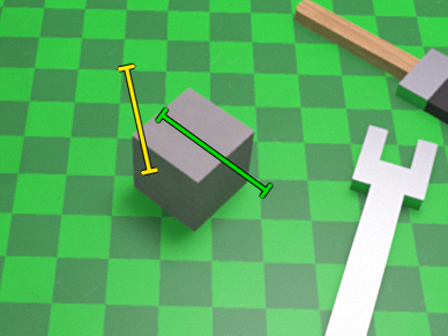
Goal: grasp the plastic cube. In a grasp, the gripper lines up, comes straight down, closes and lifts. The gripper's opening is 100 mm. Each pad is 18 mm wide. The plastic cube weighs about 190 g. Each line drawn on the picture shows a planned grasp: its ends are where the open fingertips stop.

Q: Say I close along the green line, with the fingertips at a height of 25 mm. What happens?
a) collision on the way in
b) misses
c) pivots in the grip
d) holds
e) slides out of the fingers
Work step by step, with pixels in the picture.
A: Open fingertips: (161, 115) and (266, 190)
Way in: clear.
The fingers overlap it by 34 mm from their tips.
Width at the pads: 58 mm
Once gripped, the pads press on it head-on.
Weight: about 190 g
Center of mass: (192, 159), 18 mm horizontally from the middle of where it's gripped
The pads can hold that.
Answer: d
